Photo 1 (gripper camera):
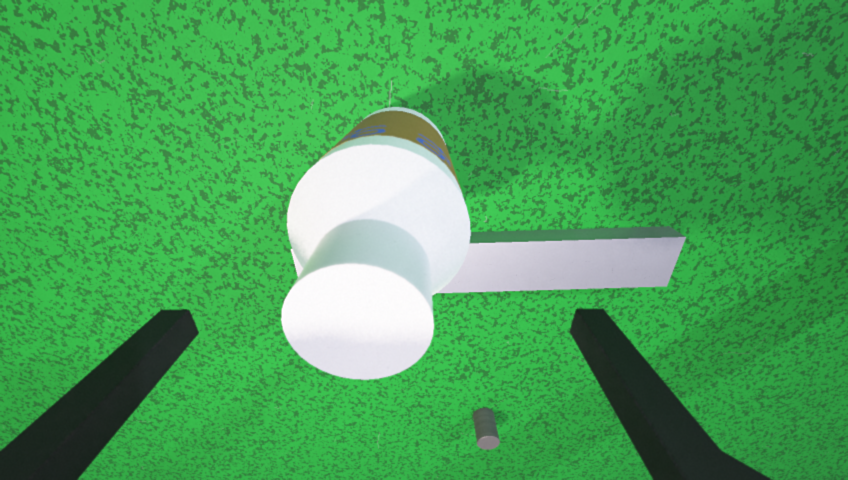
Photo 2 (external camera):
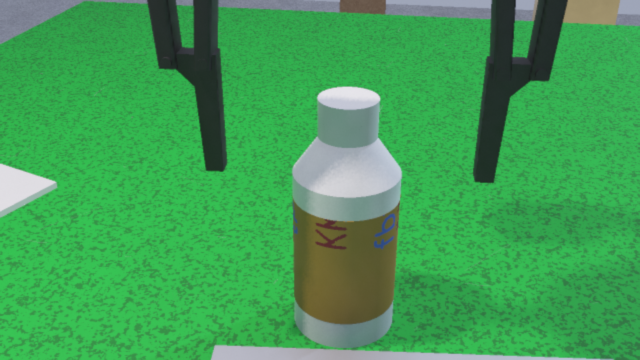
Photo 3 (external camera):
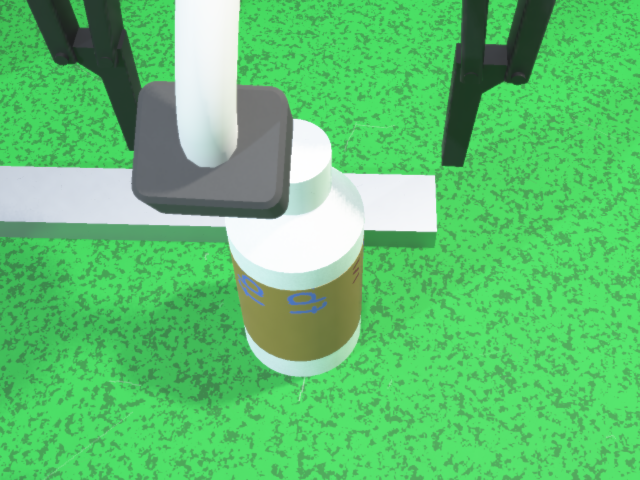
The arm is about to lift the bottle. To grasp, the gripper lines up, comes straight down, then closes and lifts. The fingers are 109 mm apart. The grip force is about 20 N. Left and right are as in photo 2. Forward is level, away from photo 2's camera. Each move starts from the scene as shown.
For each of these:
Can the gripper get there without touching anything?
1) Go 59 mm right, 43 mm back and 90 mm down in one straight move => No
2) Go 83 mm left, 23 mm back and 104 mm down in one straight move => No
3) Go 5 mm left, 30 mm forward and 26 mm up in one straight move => Yes
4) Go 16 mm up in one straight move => Yes
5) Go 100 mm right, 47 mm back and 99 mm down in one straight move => No
